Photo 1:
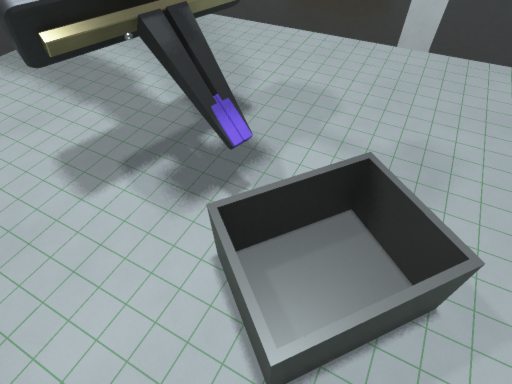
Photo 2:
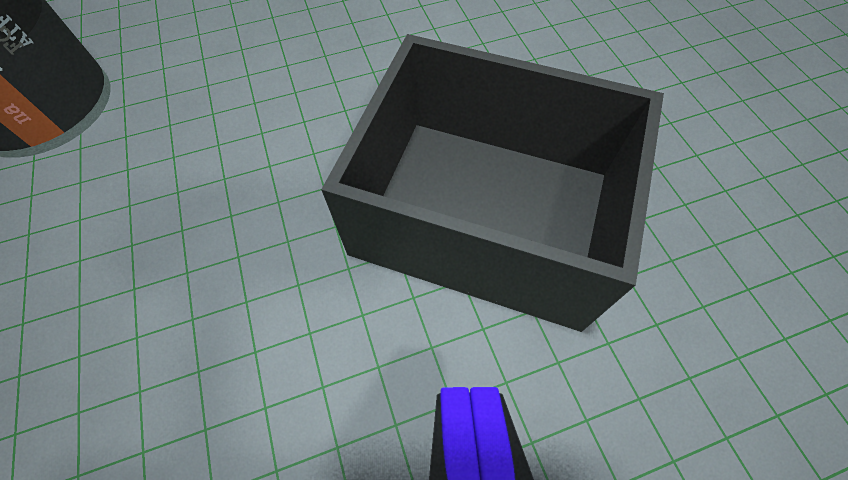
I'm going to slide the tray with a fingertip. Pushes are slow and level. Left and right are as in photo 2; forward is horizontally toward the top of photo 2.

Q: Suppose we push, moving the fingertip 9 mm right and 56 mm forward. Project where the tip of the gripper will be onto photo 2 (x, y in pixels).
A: (490, 209)

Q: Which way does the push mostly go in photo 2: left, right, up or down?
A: up

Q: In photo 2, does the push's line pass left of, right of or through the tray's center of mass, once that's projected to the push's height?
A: Through it

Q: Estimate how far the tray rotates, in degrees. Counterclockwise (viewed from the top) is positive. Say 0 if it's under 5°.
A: 0

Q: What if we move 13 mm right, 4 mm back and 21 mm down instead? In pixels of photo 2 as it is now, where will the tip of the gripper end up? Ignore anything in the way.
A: (510, 423)

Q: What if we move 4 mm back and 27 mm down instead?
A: (461, 422)

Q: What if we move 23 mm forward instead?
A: (465, 311)

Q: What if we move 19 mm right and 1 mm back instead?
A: (546, 401)

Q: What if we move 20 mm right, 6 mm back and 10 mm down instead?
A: (541, 428)

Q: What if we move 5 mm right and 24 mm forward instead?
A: (483, 308)
